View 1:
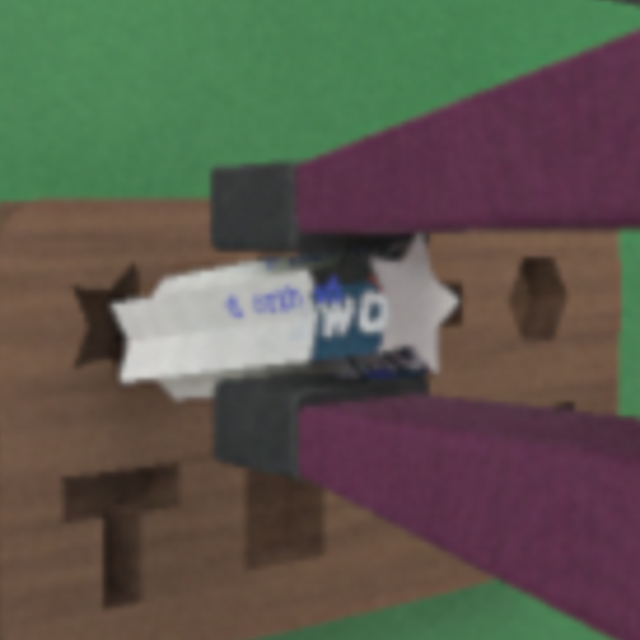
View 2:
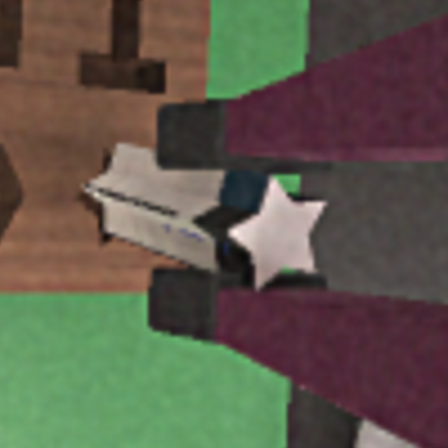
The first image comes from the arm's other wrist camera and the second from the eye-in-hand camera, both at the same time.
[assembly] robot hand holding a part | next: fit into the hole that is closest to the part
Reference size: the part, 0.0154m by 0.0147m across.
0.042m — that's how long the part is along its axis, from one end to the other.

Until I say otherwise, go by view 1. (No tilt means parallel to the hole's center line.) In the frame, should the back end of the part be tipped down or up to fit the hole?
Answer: down
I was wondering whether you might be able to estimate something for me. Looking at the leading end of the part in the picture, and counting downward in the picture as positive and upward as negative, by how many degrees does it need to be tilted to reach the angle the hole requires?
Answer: -8.7°
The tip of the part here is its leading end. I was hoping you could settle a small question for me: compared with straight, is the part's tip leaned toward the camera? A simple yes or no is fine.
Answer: Yes
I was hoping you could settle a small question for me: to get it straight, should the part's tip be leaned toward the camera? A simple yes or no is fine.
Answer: No
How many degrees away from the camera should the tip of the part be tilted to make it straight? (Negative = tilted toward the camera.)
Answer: 5.5°
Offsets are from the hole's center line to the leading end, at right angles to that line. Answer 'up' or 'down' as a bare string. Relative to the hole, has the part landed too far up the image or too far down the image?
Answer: down
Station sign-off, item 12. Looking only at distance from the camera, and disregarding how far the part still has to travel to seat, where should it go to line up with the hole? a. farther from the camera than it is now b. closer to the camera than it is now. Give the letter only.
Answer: b
